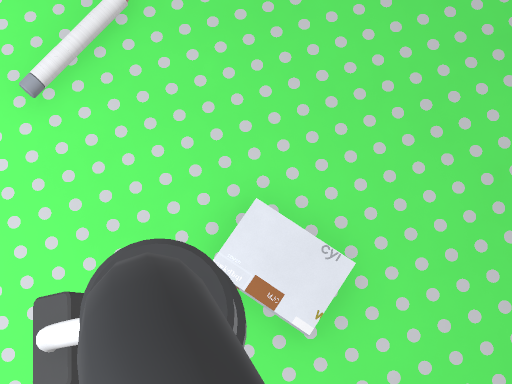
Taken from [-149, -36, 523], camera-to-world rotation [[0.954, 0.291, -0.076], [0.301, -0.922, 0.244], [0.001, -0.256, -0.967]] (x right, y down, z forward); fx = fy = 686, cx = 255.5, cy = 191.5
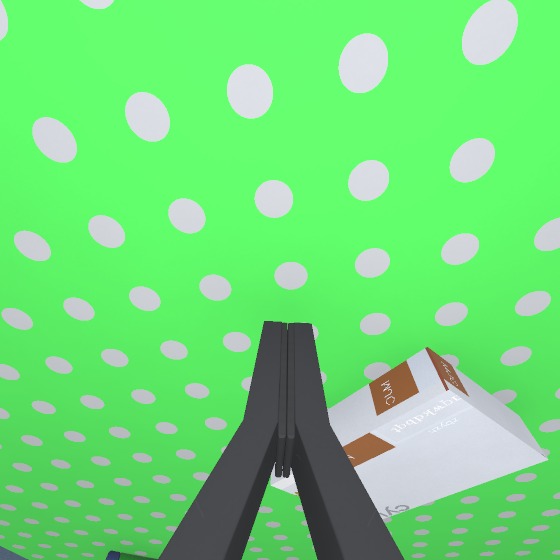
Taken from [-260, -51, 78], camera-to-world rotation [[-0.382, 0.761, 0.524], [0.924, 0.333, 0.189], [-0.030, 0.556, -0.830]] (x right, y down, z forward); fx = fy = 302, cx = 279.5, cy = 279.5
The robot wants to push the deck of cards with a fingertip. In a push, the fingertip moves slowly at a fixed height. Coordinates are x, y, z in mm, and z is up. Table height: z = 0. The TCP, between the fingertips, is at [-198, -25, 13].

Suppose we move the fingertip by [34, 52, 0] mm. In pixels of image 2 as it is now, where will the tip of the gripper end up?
[374, 439]

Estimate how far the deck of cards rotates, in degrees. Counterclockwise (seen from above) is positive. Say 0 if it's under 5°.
0
